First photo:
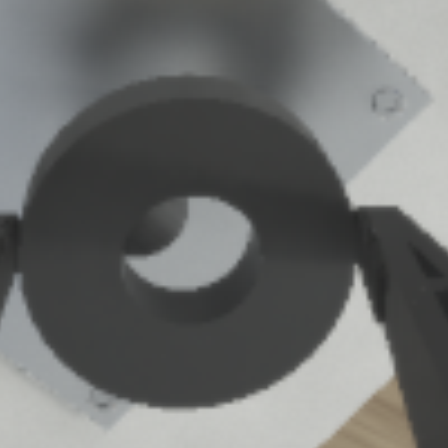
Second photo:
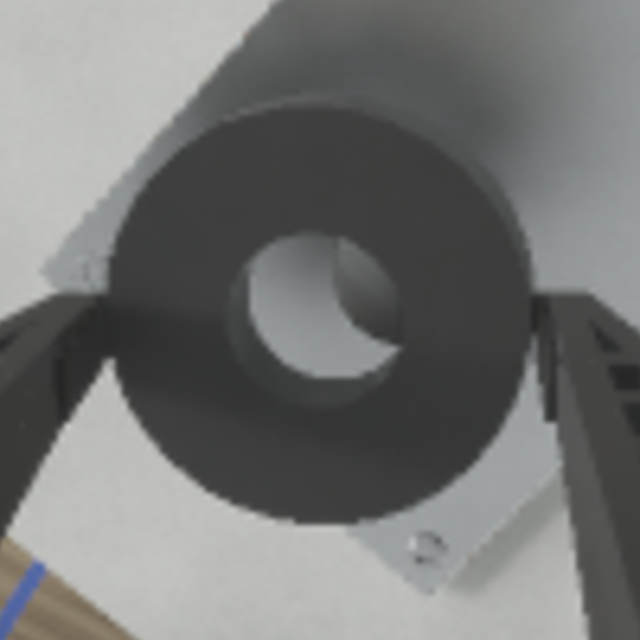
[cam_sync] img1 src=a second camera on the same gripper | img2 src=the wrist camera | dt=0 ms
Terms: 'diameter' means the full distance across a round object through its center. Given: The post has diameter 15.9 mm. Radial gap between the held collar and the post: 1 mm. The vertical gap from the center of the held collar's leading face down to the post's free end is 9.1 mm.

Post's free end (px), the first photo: (132, 206)
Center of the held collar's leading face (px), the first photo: (184, 229)
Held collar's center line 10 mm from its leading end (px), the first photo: (191, 259)
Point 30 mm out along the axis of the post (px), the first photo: (119, 293)
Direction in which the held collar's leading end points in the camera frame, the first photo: [-0.15, -0.38, 0.91]
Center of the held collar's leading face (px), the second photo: (331, 297)
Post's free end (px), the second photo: (404, 277)
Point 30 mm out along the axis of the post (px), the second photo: (396, 355)
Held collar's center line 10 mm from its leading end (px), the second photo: (315, 320)
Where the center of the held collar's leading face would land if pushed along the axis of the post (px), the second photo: (337, 276)
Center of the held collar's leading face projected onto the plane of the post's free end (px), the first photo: (185, 206)

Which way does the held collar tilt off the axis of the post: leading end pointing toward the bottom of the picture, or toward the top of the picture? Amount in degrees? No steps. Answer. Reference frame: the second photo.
2° down

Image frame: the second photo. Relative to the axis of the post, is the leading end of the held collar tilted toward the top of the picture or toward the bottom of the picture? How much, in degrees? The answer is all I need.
2° down

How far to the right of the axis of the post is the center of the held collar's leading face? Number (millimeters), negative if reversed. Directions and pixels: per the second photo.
-7

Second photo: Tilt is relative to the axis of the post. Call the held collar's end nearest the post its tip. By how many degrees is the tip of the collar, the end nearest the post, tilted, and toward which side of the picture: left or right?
6° to the right
